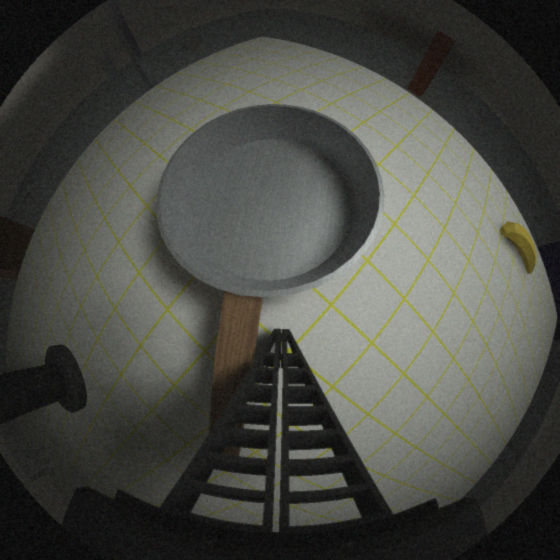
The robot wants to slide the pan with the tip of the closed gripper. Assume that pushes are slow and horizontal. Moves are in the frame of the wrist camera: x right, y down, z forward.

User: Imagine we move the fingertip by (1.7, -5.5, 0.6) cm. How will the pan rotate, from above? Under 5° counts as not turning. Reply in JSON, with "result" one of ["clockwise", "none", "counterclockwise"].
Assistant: {"result": "counterclockwise"}

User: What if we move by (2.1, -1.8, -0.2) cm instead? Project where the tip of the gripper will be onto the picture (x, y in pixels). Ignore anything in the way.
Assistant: (311, 306)
